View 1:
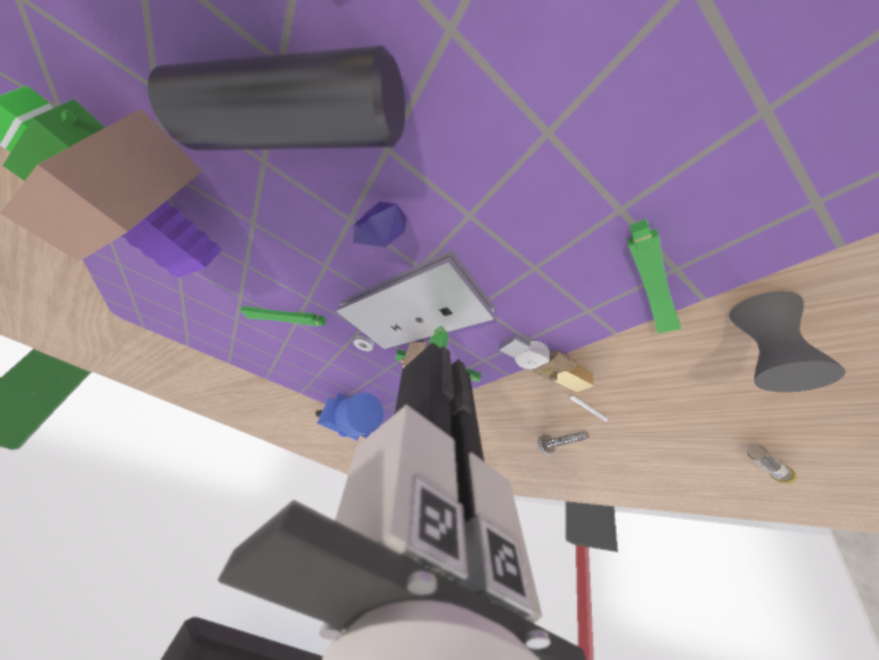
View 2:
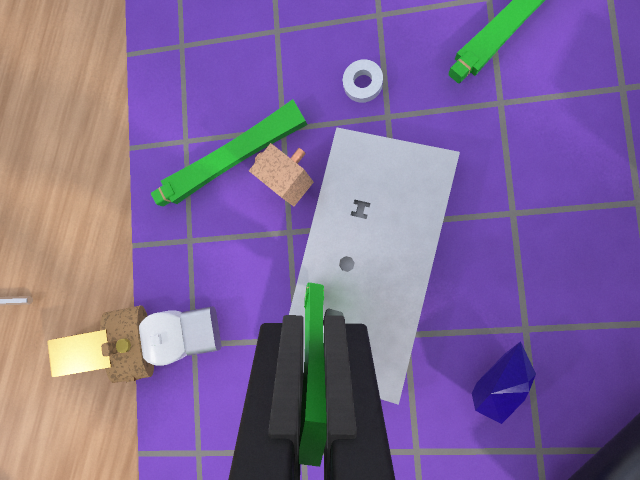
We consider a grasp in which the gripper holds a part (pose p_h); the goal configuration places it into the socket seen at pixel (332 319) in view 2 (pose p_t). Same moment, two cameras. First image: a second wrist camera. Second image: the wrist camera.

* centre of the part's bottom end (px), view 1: (440, 331)
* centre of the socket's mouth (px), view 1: (445, 311)
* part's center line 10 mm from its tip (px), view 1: (439, 340)
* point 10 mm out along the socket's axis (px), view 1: (442, 325)
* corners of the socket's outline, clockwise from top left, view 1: (437, 309), (447, 306), (453, 313), (444, 316)
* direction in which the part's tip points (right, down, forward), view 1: [0.08, -0.55, 0.83]
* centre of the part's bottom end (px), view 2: (314, 290)
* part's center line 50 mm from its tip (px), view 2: (313, 380)
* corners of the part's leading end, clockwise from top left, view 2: (307, 281), (324, 284), (321, 299), (304, 297)
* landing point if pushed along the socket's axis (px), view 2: (316, 290)
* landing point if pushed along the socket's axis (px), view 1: (442, 323)
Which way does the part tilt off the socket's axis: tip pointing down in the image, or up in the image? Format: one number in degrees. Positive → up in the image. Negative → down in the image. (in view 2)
22.1
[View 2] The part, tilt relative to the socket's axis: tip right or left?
left
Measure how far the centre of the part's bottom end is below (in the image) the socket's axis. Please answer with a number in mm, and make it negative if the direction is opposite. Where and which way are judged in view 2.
-10.4
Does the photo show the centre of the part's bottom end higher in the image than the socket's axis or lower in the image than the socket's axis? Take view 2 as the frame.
higher
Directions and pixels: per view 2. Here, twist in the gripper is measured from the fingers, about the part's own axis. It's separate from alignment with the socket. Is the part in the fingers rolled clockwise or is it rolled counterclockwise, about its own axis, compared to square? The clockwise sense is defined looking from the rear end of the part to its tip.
clockwise
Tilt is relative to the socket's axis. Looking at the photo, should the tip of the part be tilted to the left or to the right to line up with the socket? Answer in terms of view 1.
To the right.
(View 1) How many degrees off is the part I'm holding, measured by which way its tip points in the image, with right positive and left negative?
-3.8°
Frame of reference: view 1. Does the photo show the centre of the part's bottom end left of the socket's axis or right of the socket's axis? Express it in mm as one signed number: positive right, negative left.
-0.2
